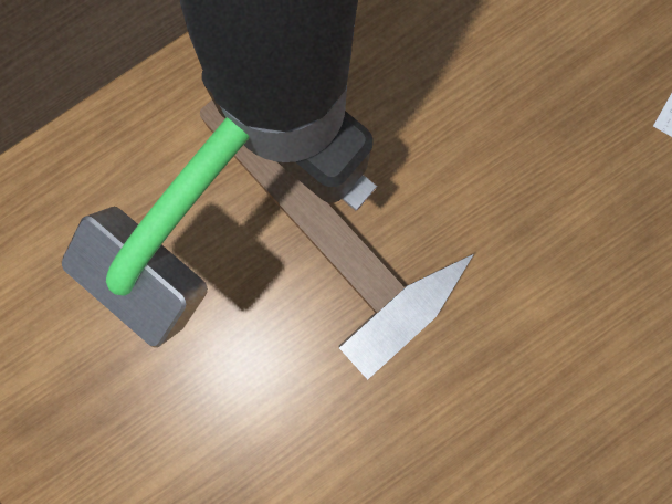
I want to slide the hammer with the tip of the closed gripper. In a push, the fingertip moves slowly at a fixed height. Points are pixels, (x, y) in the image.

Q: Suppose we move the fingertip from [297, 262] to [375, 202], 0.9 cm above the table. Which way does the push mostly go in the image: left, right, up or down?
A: right

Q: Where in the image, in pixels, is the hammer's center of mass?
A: [389, 307]

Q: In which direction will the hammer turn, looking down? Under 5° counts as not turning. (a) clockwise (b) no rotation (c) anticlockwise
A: a
